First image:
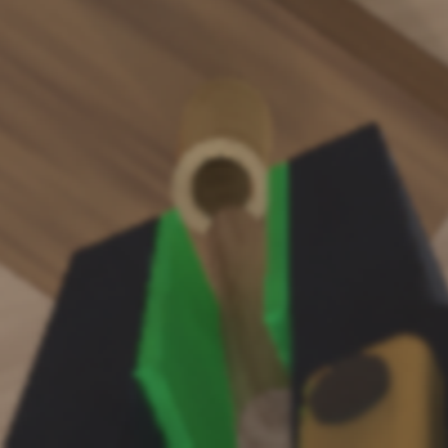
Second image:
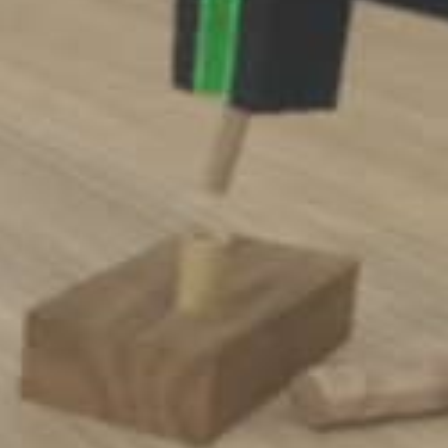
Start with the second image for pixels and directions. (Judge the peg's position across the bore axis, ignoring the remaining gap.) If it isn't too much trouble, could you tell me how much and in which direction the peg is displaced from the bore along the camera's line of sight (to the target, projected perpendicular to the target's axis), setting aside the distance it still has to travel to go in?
1.4 mm toward the camera
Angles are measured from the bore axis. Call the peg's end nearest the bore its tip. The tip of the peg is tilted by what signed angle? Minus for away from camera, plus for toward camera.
-3°
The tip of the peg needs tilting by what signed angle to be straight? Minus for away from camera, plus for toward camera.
+3°
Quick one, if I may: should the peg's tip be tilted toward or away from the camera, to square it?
Toward
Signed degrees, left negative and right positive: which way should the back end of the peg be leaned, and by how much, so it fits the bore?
-12°
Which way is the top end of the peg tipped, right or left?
It's tipped right.
